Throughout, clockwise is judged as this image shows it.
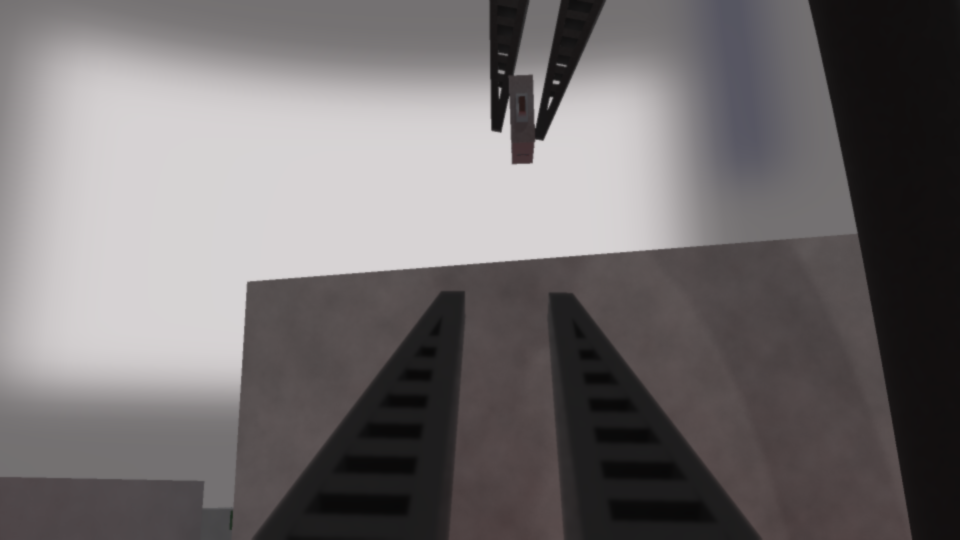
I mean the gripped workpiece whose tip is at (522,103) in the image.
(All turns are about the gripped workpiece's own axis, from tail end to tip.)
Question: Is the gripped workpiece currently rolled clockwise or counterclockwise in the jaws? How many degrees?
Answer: counterclockwise, 13°

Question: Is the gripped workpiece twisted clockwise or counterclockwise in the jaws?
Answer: counterclockwise
